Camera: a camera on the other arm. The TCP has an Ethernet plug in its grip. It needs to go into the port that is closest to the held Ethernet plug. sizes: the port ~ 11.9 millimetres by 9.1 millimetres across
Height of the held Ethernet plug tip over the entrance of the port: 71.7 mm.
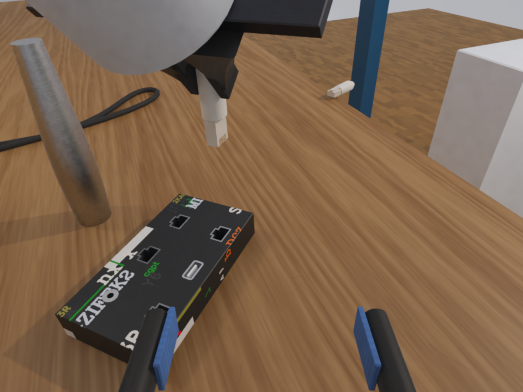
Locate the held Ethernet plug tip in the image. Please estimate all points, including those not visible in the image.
(217, 141)
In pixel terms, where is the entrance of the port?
(220, 233)
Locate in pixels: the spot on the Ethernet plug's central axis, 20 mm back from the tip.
(213, 107)
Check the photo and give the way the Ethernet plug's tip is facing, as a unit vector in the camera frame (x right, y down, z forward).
[0.03, 0.80, 0.60]
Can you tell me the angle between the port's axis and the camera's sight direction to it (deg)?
48
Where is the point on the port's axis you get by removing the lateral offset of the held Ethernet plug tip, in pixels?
(208, 138)
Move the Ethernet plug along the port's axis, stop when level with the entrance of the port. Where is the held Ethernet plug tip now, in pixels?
(228, 237)
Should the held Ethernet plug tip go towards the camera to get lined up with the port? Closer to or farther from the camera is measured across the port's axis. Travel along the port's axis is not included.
No
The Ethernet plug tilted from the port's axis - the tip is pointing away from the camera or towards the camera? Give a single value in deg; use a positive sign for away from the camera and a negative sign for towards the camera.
0
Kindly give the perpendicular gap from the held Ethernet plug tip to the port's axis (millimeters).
7
